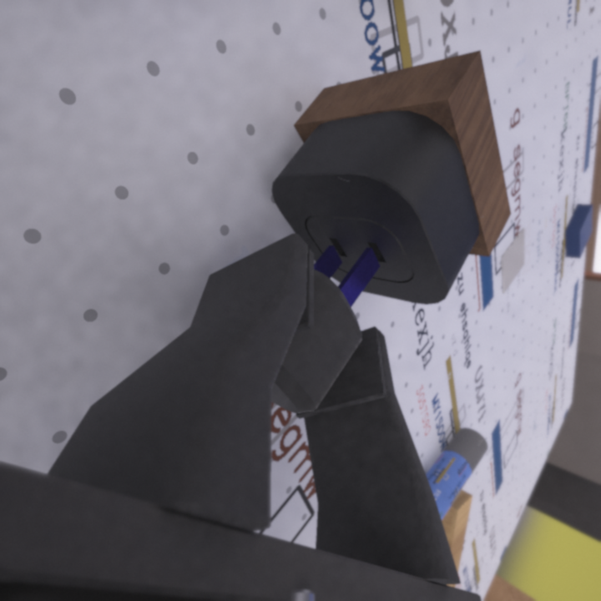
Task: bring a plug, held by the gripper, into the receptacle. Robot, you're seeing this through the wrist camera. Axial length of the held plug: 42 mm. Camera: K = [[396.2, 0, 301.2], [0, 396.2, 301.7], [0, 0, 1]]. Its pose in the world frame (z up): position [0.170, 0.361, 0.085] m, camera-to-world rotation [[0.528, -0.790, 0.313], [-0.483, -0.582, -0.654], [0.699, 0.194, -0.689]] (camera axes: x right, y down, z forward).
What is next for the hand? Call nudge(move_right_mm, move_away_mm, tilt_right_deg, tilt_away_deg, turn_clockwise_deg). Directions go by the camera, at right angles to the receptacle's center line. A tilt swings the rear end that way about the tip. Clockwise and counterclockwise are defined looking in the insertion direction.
nudge(-0.2, -1.5, 4, 6, 3)
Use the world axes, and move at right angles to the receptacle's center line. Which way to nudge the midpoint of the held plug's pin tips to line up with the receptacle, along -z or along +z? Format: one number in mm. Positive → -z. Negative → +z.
-0.9
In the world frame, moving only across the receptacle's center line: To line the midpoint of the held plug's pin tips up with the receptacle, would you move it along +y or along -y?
+y
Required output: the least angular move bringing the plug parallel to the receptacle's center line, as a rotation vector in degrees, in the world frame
[0, -1, 7]
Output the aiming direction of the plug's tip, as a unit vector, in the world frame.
[0.99, -0.11, -0.02]
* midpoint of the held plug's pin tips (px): (354, 254)
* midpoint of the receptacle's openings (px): (356, 249)
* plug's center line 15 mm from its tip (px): (324, 294)
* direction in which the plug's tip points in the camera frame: [0.56, -0.72, 0.40]
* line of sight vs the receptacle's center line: 61 degrees
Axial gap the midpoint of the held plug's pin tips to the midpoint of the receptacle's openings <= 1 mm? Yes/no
yes
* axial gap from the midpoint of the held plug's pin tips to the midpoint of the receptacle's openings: 0.6 mm
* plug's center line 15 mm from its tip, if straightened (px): (325, 299)
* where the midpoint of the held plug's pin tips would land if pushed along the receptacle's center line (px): (355, 252)
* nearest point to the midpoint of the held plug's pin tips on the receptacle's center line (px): (355, 251)
